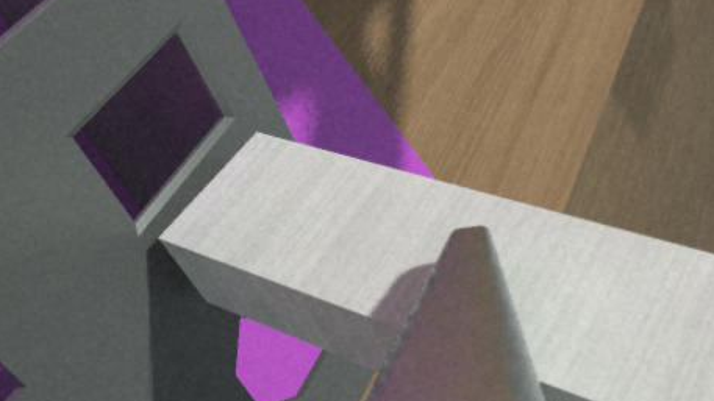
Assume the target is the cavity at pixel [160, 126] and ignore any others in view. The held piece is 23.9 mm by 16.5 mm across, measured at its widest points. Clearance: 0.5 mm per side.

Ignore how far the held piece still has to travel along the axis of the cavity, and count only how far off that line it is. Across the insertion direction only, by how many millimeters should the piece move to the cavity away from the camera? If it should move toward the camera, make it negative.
-13.5 mm
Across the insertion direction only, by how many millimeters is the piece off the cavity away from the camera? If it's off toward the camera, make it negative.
+13.5 mm
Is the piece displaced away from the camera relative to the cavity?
Yes
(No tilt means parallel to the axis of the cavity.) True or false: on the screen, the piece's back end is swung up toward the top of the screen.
False
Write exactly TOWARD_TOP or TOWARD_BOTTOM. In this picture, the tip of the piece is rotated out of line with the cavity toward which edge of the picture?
TOWARD_TOP
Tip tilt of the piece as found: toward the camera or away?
As found, the tip is tilted 4° away from the camera.
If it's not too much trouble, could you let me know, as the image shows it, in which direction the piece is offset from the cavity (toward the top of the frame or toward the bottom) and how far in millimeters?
Toward the bottom of the frame, 12.8 mm
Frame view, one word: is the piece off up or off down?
down
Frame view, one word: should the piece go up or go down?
up
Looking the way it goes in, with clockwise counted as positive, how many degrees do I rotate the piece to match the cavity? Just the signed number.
+2
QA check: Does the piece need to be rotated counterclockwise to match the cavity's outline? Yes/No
No
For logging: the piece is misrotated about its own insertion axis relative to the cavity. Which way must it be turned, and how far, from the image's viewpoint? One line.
clockwise 2 degrees
